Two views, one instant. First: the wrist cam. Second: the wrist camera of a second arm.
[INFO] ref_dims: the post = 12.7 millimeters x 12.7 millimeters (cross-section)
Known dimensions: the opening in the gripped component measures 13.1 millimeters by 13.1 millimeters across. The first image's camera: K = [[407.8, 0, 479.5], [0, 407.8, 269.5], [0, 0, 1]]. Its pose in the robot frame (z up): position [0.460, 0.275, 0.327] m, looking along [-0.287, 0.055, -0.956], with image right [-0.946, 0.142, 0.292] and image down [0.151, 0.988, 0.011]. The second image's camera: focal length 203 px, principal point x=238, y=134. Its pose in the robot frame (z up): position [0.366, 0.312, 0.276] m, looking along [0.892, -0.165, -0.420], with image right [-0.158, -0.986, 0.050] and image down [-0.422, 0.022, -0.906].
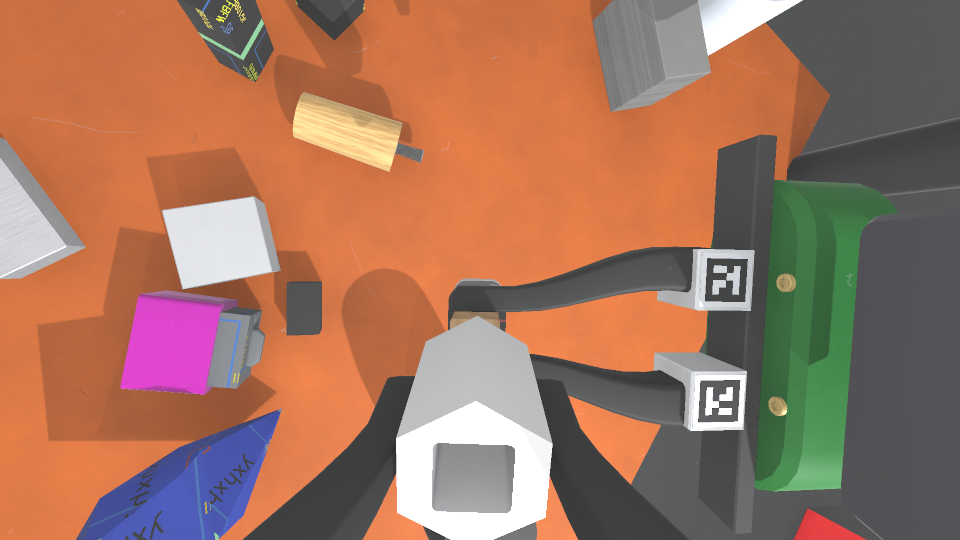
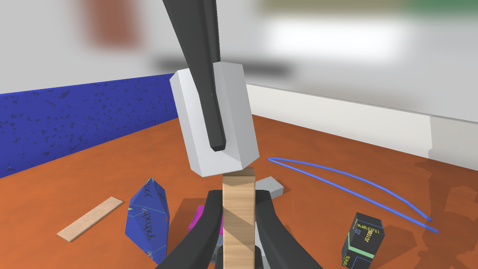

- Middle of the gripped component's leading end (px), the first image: x=475, y=369
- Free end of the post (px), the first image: x=474, y=343
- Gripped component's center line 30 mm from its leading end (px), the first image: x=473, y=451
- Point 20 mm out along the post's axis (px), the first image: x=472, y=366
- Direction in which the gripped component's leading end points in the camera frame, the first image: [0.00, -0.25, 0.97]
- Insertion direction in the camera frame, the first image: [0.01, -0.06, 1.00]
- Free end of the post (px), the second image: x=239, y=171
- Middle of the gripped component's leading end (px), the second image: x=225, y=163
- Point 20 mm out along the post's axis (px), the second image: x=239, y=122
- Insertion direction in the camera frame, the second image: [0.00, 0.99, 0.13]
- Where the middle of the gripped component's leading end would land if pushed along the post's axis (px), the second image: x=225, y=171
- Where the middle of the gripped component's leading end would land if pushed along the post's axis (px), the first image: x=475, y=365
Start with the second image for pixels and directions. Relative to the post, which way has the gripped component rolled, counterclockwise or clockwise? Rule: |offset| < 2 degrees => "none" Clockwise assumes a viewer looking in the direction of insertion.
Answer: none
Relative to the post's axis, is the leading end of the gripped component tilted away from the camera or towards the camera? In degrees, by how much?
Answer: 0 degrees
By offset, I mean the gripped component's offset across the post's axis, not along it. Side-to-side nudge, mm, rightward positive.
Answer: 5.6 mm
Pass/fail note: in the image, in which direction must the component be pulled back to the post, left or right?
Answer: Right
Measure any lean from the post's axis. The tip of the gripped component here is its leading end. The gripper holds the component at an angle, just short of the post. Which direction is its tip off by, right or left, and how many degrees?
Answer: Right, 11 degrees
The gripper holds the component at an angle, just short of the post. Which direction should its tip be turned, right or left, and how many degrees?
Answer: Left, 11 degrees
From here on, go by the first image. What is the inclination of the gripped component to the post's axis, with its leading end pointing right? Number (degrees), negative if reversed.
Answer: -1
